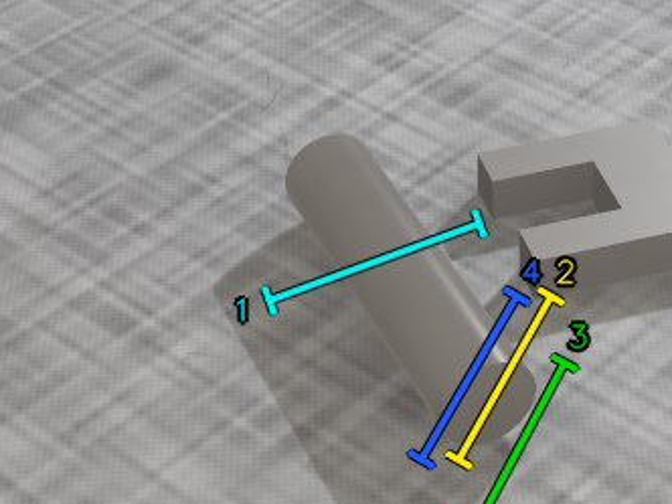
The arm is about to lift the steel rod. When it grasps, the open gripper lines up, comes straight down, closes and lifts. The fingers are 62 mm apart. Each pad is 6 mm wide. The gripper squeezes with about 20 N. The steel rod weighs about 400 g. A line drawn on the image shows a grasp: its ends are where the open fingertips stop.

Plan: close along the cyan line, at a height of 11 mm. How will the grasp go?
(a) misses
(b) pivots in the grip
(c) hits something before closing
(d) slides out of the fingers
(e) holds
e
